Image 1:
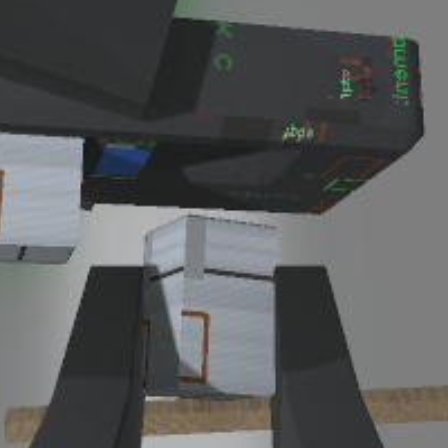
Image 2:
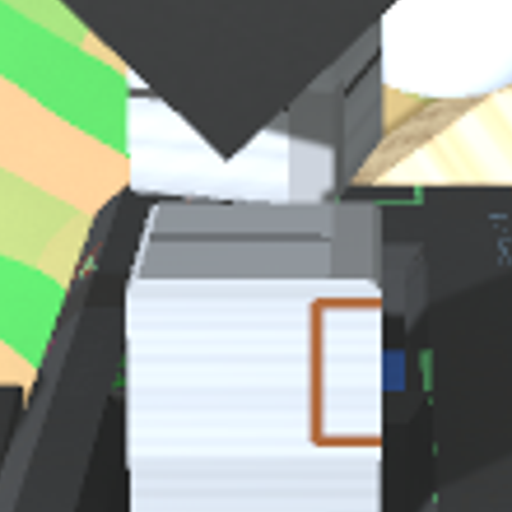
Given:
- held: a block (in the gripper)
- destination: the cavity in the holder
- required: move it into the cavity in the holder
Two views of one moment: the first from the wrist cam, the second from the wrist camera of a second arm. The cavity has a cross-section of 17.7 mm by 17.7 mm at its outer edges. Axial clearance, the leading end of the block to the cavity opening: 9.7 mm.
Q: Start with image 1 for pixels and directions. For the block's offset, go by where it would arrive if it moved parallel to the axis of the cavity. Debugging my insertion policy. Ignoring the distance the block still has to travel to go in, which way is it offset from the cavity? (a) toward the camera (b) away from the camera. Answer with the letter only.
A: a
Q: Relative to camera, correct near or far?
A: Far
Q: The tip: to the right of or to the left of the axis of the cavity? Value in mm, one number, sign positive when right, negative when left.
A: -1
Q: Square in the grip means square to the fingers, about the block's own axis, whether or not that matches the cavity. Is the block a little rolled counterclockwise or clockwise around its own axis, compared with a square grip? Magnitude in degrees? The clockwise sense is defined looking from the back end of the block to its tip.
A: 26° clockwise
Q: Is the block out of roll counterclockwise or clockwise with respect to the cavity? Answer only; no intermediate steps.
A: clockwise
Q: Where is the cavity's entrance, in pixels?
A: (215, 165)
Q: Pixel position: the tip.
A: (211, 228)
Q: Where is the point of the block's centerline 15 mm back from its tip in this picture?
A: (206, 338)
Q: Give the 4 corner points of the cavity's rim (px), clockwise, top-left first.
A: (166, 144), (290, 152), (259, 183), (146, 176)
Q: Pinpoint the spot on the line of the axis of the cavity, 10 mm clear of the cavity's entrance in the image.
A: (215, 233)
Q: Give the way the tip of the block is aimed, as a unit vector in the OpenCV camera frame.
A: [0.03, -0.92, 0.39]
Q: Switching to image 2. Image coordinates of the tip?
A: (260, 169)
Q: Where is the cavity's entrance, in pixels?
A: (281, 295)
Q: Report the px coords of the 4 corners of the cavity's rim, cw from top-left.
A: (168, 251), (404, 251), (406, 343), (144, 343)
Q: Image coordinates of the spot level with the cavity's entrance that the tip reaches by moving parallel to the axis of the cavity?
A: (261, 299)
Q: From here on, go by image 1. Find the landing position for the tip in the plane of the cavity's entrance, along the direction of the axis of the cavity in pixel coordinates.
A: (211, 162)
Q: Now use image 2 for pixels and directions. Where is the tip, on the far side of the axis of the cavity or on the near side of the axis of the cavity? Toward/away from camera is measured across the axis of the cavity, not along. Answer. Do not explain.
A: near side
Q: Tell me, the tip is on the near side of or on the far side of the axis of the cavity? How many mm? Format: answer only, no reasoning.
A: 1 mm to the near side
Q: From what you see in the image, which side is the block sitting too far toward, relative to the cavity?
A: The left
